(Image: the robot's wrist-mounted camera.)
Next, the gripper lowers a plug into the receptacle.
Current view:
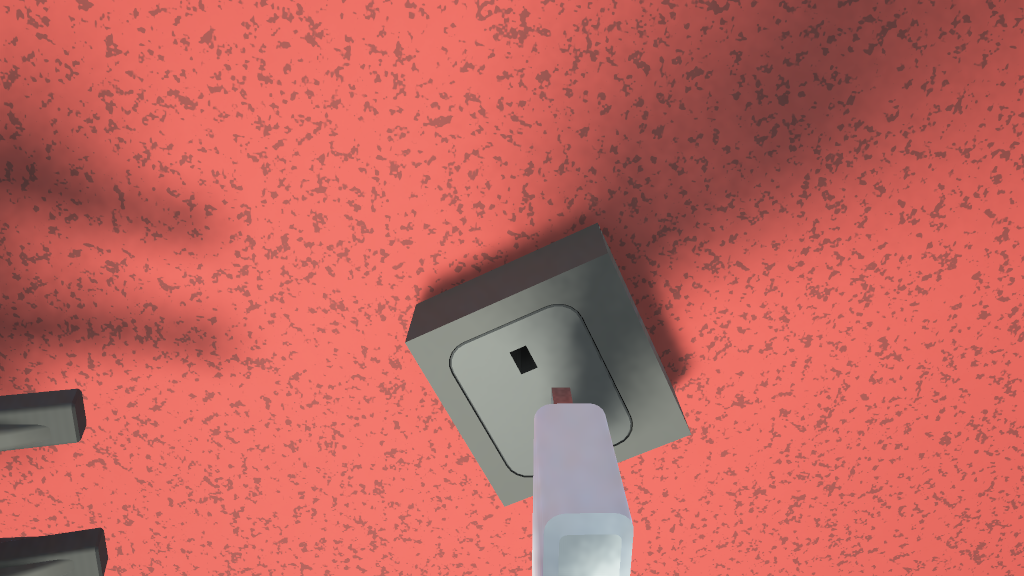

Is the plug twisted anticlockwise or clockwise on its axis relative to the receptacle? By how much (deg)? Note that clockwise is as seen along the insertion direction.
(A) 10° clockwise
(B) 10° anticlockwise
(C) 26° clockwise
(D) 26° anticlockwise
C
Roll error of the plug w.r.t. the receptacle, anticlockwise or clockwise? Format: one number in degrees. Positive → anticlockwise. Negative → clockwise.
-26
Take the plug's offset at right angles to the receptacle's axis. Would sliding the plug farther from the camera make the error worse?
Yes
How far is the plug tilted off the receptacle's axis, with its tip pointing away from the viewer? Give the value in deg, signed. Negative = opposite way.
0
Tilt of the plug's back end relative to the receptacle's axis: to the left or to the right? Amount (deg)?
Right, 1°
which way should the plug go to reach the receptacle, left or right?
left
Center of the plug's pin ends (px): (558, 441)
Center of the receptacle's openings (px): (542, 395)
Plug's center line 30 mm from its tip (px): (571, 534)
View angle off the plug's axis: 35°
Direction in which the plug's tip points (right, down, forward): [-0.02, -0.39, 0.92]
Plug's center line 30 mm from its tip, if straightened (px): (568, 535)
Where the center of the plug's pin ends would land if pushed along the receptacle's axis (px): (554, 397)
